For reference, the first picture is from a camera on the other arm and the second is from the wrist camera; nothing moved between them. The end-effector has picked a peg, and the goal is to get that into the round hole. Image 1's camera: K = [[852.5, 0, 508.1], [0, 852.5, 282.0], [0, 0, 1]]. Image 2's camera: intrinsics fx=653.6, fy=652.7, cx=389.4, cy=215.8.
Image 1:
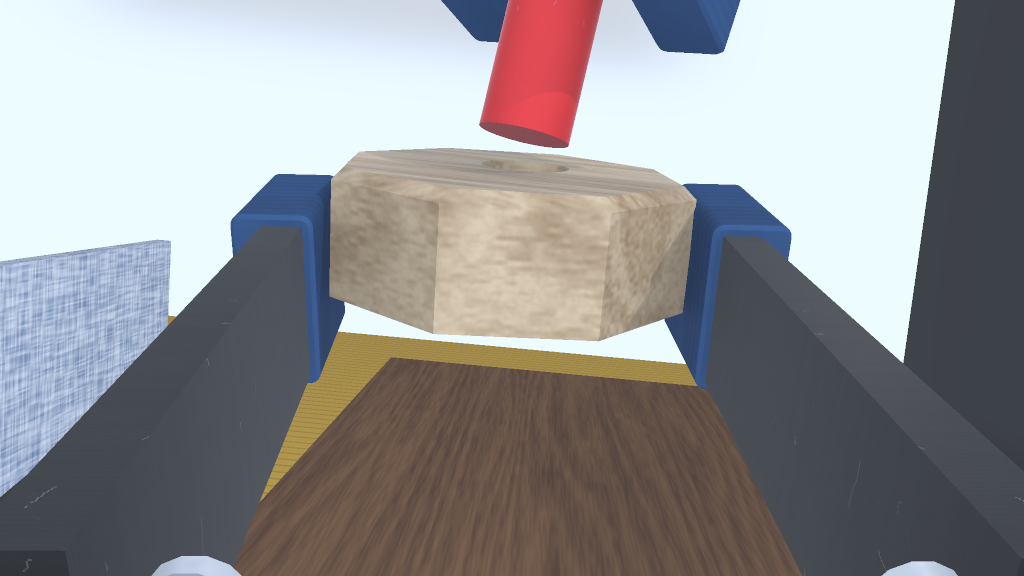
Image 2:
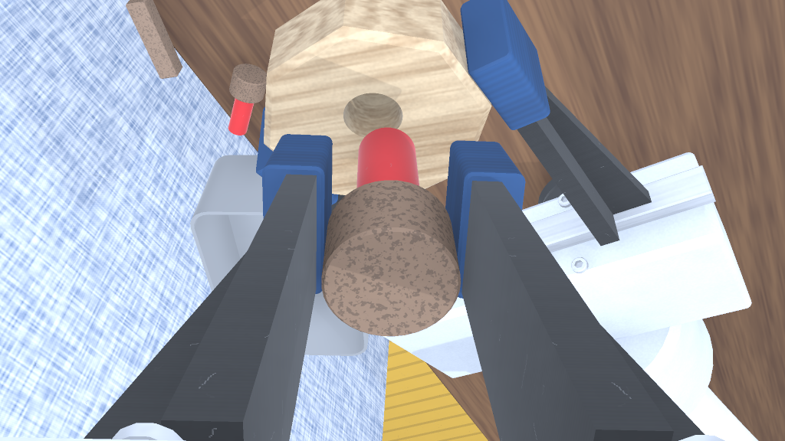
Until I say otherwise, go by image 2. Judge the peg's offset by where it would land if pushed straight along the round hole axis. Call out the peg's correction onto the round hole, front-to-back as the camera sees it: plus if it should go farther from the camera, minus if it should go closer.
-6.2 mm
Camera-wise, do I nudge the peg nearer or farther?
nearer
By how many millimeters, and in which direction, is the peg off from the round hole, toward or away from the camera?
6.2 mm away from the camera
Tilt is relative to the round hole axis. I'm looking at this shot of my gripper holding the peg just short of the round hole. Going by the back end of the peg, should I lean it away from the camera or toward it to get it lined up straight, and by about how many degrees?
Away from the camera, 17°
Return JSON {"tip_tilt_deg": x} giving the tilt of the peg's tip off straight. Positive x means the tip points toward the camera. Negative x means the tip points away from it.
{"tip_tilt_deg": -17}
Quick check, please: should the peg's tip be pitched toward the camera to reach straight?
Yes
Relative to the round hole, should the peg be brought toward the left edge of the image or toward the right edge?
It should be brought toward the left edge.
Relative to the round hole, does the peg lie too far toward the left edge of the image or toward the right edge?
It lies too far toward the right edge.
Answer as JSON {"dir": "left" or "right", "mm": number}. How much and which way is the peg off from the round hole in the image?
{"dir": "right", "mm": 3.2}
